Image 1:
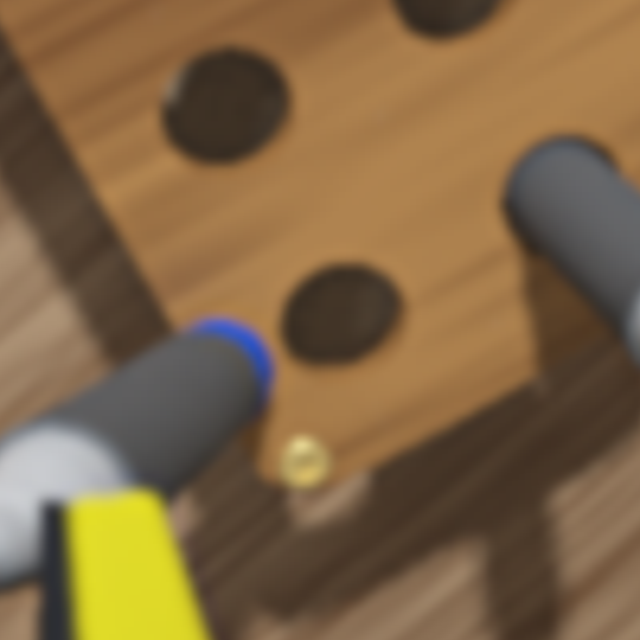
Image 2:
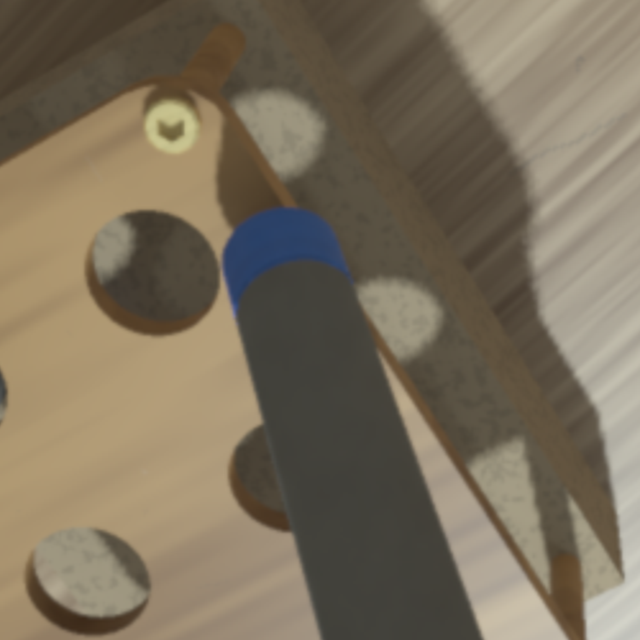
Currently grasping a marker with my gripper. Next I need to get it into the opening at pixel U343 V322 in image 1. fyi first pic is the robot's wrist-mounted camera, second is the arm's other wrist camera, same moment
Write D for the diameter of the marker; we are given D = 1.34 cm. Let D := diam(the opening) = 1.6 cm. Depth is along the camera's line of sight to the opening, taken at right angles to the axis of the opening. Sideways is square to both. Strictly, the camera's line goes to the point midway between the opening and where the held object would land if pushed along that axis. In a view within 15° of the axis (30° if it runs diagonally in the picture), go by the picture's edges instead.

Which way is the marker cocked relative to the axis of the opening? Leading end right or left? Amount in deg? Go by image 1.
Right, 9°
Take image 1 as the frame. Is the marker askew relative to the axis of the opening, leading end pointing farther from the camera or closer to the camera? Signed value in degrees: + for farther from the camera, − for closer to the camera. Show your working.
Leading end at (219, 374)
50 mm back along its center line: (133, 442)
If it were straight, that would be at (286, 575)
The difference has a component of 163.4 px closer to the camera
At about 9.36 px/mm, that's 163.4 / 9.36 = 17.5 mm
Its rear end leans asin(17.5 / 50) = 20° that way, so its leading end points farther from the camera
So: 20
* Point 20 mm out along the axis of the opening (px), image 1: (377, 386)
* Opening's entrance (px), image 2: (152, 274)
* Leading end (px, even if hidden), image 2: (278, 252)
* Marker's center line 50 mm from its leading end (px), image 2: (377, 564)
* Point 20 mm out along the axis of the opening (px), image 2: (114, 343)
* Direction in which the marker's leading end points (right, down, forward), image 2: [-0.27, -0.57, 0.77]
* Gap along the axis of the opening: 4.5 mm
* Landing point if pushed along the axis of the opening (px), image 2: (283, 238)
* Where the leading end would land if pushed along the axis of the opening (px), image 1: (214, 360)
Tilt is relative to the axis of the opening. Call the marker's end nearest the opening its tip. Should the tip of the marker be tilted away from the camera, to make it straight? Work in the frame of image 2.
Yes
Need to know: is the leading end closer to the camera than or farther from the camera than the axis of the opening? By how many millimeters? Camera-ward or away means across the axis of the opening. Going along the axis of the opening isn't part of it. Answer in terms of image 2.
Closer, 10.9 mm
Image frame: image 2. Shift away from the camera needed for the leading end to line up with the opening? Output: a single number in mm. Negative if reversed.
10.9
